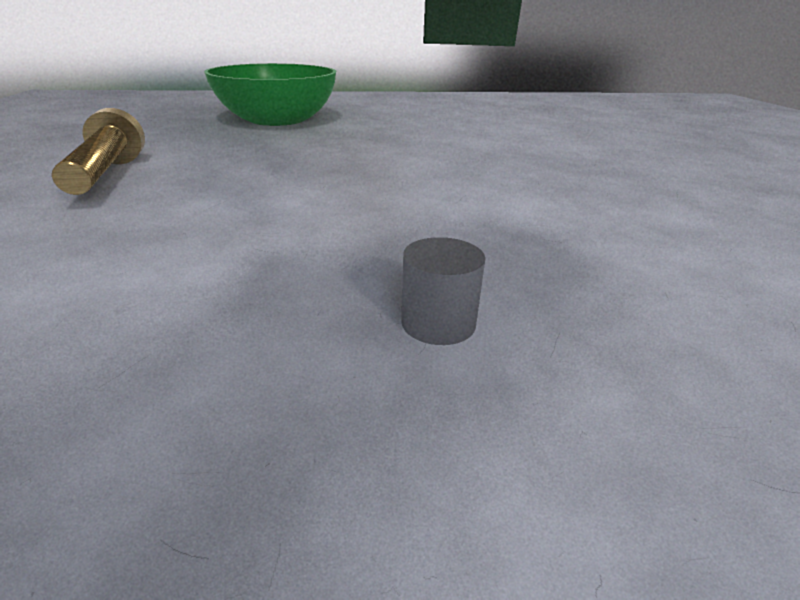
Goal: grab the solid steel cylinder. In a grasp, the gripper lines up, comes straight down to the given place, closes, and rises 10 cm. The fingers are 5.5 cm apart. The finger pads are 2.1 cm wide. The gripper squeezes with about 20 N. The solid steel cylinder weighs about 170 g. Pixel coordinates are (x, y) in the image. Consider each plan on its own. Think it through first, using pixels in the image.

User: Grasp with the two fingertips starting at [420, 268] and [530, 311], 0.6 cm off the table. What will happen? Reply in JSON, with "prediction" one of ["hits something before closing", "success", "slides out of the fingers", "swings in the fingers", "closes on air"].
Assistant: Way in: clear.
The fingers overlap it by 2.4 cm from their tips.
They meet a corner or a slope.
That's too steep for friction to hold.
Answer: {"prediction": "slides out of the fingers"}

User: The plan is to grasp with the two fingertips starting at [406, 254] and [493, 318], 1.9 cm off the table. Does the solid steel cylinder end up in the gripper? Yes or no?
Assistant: Way in: clear.
The fingers overlap it by 1.2 cm from their tips.
Width at the pads: 2.9 cm
Once gripped, the pads press on it head-on.
Weight: about 170 g
Center of mass: [441, 289], 0.1 cm horizontally from the middle of where it's gripped
The pads can hold that.
Answer: Yes

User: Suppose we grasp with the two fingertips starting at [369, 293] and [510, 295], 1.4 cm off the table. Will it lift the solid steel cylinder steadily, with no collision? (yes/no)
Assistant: Way in: clear.
The fingers overlap it by 1.7 cm from their tips.
Width at the pads: 2.9 cm
Once gripped, the pads press on it head-on.
Weight: about 170 g
Center of mass: [441, 289], 0.1 cm horizontally from the middle of where it's gripped
The pads can hold that.
Answer: yes

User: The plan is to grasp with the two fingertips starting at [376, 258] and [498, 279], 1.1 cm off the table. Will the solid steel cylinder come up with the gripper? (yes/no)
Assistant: Way in: clear.
The fingers overlap it by 2.0 cm from their tips.
They only catch its edge, so the first finger pushes it aside.
Answer: no

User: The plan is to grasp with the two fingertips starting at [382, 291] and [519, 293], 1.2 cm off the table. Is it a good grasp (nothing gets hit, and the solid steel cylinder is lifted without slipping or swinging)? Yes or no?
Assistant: Way in: clear.
The fingers overlap it by 1.9 cm from their tips.
Width at the pads: 2.9 cm
Once gripped, the pads press on it head-on.
Weight: about 170 g
Center of mass: [441, 289], 0.5 cm horizontally from the middle of where it's gripped
The pads can hold that.
Answer: Yes

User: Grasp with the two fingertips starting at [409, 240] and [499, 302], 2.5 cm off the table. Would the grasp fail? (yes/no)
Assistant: Way in: clear.
The fingers overlap it by 0.6 cm from their tips.
Width at the pads: 2.9 cm
Once gripped, the pads press on it head-on.
Weight: about 170 g
Center of mass: [441, 289], 0.2 cm horizontally from the middle of where it's gripped
The pads can hold that.
Answer: no
